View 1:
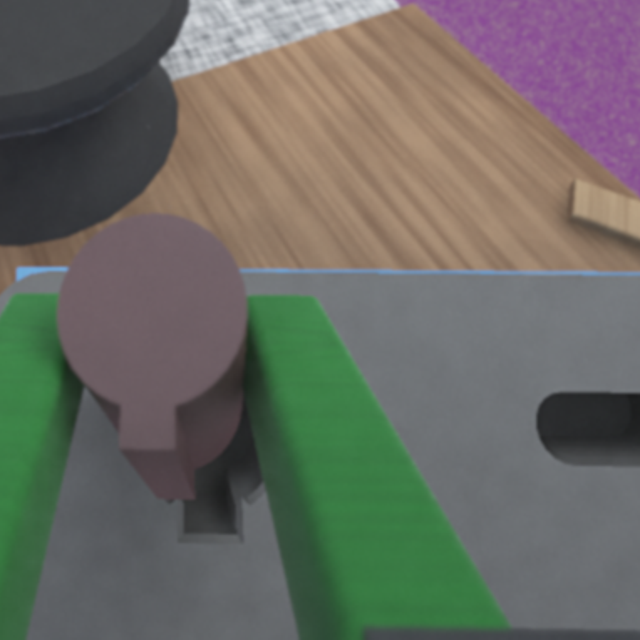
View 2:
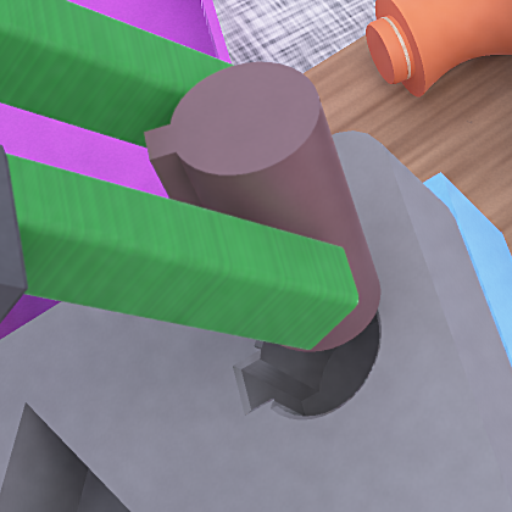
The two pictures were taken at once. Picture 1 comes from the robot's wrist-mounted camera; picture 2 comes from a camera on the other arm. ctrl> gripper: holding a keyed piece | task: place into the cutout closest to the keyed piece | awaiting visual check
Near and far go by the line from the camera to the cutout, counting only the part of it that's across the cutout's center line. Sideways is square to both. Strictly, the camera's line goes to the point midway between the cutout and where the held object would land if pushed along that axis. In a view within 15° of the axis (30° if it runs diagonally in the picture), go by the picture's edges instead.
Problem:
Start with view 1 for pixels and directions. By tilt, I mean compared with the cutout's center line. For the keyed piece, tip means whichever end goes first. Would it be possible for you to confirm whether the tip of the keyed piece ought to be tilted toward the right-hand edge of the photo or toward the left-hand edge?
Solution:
It ought to be tilted toward the left-hand edge.
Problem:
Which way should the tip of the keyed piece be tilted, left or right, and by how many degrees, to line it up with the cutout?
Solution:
Left, 5 degrees
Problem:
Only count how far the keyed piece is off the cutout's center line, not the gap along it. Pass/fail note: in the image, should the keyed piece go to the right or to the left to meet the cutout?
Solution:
To the right
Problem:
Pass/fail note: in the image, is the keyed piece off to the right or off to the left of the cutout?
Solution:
Off to the left
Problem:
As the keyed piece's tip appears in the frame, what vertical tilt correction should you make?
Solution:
Tip tilted up
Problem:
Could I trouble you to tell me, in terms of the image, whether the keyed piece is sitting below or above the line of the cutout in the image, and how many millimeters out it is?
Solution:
Above, 5.2 mm
